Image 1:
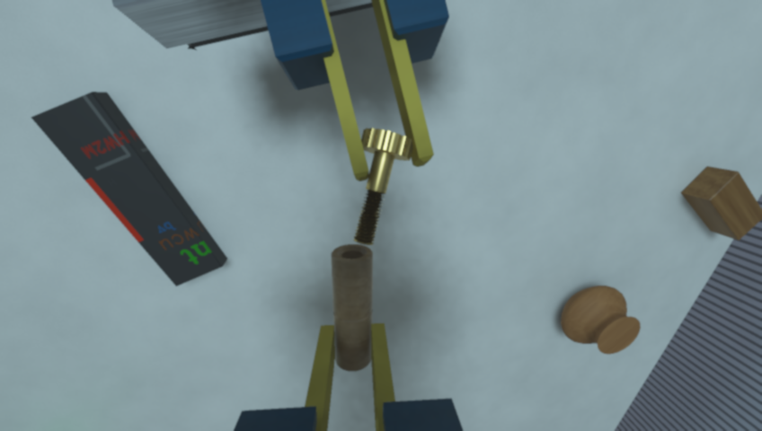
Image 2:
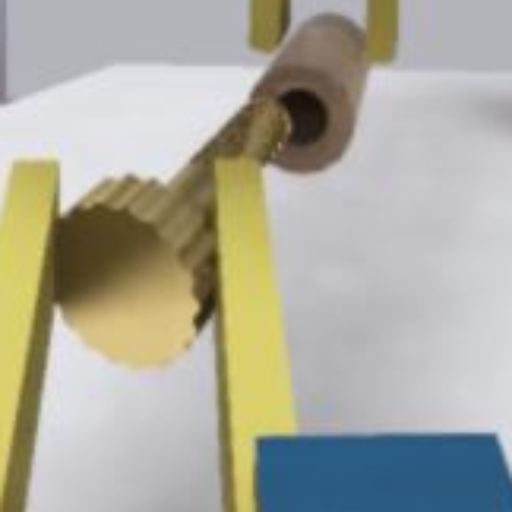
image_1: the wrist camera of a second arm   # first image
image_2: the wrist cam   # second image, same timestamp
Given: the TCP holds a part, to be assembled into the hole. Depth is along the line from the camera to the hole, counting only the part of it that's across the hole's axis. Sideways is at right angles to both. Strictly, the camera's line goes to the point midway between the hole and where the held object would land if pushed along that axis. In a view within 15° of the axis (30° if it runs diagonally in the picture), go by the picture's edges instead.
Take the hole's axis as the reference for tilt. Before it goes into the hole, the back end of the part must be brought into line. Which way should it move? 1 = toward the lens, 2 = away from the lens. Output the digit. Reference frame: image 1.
1
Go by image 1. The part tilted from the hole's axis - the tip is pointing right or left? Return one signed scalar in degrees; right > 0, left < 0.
-14
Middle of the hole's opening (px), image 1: [352, 252]
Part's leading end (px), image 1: [363, 242]
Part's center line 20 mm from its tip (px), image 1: [380, 173]
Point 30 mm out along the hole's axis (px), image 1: [350, 144]
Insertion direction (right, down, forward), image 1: [-0.02, 0.94, 0.33]
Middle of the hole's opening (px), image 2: [298, 119]
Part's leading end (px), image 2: [266, 121]
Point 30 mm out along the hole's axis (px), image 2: [254, 211]
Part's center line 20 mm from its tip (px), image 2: [178, 220]
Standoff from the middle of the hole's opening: 3 mm
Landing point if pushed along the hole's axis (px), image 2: [270, 114]
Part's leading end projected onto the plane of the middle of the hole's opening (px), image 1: [363, 252]
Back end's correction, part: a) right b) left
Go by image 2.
a
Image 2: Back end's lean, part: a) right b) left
b
